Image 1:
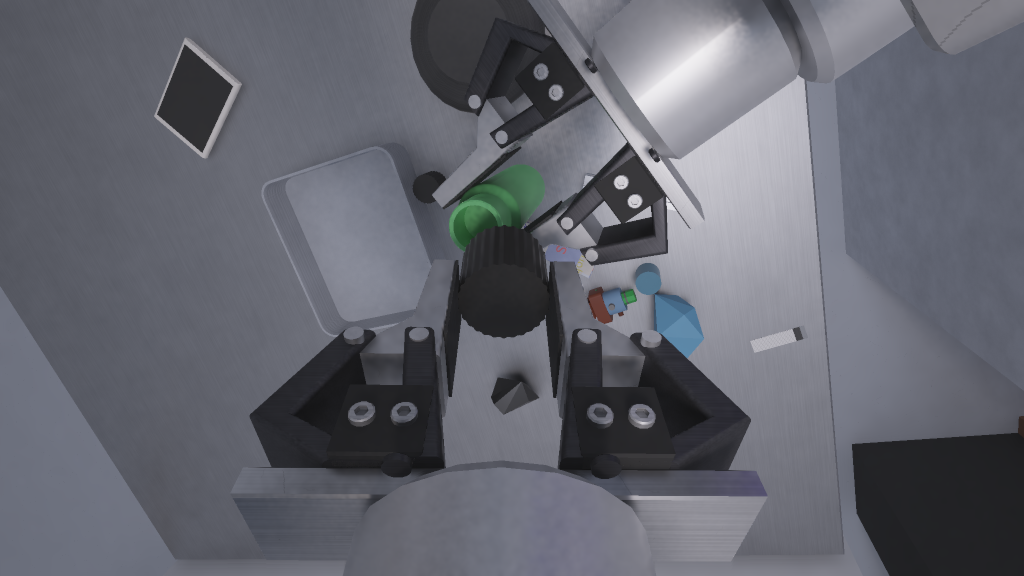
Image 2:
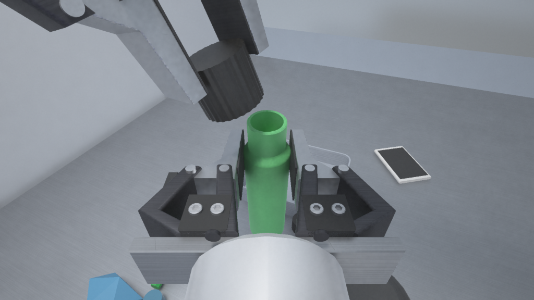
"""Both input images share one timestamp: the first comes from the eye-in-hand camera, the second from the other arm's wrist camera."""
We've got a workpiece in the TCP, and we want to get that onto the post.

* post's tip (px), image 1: (475, 228)
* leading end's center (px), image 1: (504, 262)
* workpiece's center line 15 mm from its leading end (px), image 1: (503, 287)
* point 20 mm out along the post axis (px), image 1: (460, 241)
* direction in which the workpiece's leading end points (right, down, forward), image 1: [-0.01, -0.58, 0.81]
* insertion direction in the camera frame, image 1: [0.18, -0.33, 0.93]
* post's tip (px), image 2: (266, 121)
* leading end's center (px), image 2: (234, 102)
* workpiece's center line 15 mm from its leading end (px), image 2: (219, 72)
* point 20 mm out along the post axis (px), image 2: (266, 85)
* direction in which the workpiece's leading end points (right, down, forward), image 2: [0.33, 0.71, 0.63]
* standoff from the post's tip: 14.8 mm
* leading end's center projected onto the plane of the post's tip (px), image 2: (237, 128)
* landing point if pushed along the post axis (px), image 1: (512, 250)
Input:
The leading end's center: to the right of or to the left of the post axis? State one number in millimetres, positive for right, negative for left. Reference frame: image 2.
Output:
-14.9
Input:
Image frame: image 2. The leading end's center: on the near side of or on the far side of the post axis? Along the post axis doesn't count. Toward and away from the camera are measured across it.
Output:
near side
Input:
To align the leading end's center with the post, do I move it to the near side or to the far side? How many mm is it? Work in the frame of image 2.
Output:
4.7 mm to the far side
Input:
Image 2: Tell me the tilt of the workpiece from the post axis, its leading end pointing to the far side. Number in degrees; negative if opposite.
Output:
-3
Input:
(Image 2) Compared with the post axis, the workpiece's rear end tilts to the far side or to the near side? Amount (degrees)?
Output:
3° to the far side
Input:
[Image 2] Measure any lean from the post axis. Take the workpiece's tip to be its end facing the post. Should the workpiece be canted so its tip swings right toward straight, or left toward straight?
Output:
Left
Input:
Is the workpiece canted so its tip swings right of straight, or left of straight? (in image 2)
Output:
Right
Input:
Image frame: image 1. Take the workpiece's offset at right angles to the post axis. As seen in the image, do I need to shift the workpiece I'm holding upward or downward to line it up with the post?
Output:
upward
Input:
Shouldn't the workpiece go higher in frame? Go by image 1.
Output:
Yes
